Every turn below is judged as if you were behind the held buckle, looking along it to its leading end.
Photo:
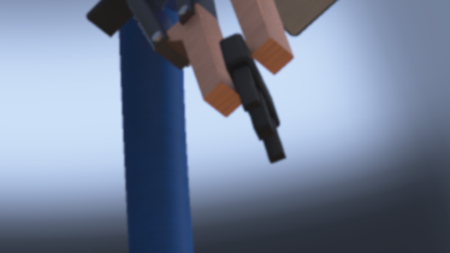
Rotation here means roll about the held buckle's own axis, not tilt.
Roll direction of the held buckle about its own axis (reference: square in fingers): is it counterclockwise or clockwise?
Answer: counterclockwise
